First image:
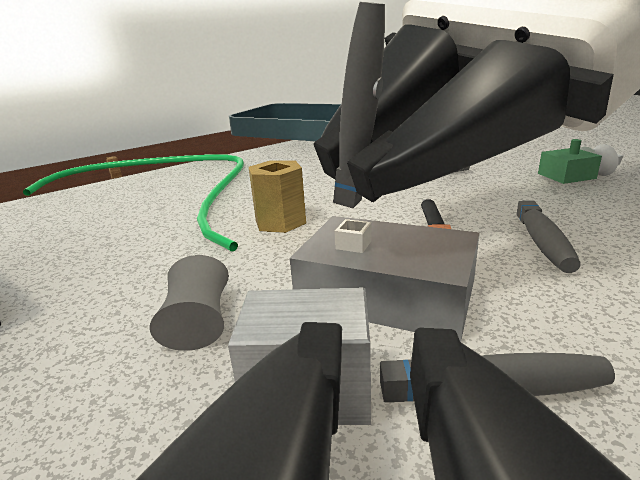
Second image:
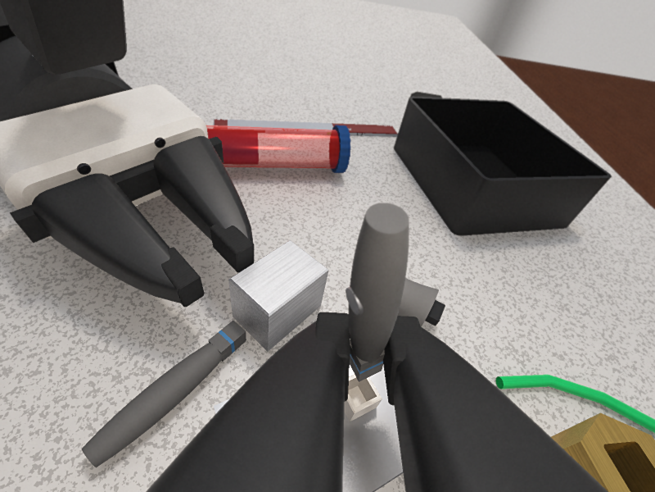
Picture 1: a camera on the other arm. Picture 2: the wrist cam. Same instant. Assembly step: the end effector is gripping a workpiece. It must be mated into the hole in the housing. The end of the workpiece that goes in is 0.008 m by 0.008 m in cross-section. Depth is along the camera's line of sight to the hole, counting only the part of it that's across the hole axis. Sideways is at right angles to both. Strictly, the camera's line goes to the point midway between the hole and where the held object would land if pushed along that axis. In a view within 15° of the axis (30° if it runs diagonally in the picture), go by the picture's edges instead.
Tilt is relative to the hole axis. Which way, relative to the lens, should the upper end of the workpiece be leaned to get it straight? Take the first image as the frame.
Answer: Away from the lens
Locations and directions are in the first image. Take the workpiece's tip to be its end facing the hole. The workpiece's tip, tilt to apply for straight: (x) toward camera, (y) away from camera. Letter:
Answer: x
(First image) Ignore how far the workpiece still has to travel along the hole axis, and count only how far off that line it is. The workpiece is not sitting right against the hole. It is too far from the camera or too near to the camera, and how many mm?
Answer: Too near to the camera, by 2.9 mm.
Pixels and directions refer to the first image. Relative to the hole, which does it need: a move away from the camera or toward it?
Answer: away
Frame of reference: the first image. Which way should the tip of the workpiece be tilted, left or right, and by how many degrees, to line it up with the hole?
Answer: Right, 8.2 degrees
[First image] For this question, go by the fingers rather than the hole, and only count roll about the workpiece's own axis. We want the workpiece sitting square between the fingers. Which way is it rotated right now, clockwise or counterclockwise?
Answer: Right now it's rotated counterclockwise, by 28.8°.
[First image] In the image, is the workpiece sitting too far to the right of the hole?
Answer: No
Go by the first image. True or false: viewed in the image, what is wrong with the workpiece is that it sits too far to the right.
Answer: False
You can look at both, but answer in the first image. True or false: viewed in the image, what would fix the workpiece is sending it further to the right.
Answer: True
